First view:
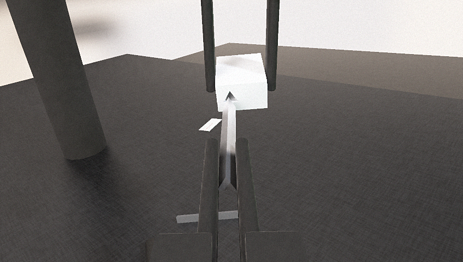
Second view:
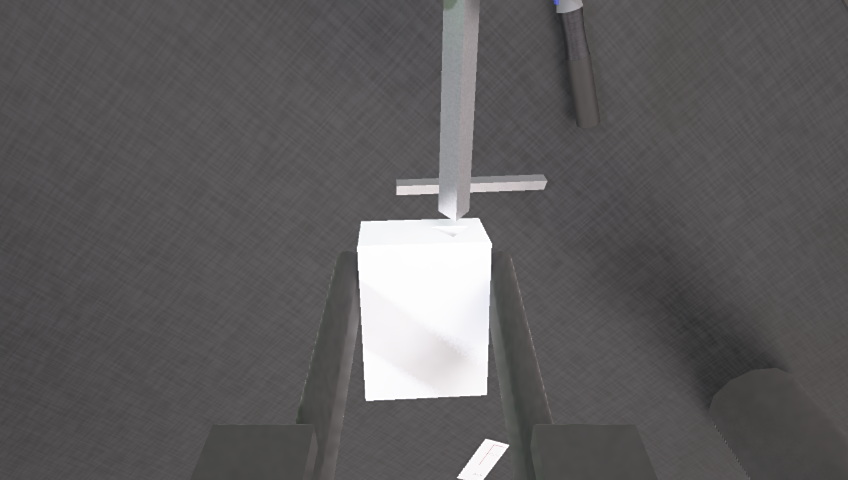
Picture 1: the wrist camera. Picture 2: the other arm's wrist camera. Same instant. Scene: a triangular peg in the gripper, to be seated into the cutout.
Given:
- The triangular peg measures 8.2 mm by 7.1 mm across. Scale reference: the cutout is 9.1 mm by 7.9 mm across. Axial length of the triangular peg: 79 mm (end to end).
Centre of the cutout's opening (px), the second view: (450, 229)
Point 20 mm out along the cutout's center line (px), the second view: (451, 153)
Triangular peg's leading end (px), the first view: (229, 103)
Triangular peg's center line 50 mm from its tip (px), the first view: (227, 147)
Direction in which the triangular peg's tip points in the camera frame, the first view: [0.01, -0.51, 0.86]
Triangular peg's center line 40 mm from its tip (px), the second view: (460, 54)

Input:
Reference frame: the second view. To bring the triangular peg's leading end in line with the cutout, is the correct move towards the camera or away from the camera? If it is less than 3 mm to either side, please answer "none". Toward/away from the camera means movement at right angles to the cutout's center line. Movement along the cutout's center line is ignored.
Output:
none

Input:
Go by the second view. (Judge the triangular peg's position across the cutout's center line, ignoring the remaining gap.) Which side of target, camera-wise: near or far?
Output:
Far.
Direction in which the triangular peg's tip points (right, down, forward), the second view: [-0.01, 0.89, 0.45]
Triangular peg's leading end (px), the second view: (454, 214)
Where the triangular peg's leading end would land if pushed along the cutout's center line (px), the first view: (229, 100)
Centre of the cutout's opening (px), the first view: (230, 98)
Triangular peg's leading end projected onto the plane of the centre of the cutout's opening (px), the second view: (454, 227)
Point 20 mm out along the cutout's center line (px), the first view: (231, 116)

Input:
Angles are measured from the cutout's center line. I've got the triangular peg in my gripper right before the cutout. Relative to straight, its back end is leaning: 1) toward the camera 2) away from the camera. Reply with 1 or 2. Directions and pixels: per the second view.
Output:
1

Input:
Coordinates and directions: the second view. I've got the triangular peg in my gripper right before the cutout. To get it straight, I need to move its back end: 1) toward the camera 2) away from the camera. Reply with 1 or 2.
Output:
2

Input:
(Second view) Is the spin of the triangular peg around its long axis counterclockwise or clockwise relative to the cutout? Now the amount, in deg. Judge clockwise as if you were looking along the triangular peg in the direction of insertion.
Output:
Clockwise, 2 degrees

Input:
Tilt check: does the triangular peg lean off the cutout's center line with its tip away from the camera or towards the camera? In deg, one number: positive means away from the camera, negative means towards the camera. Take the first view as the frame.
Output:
7

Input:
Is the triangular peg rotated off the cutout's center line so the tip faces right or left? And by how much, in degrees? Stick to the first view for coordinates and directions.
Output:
Right, 1 degree
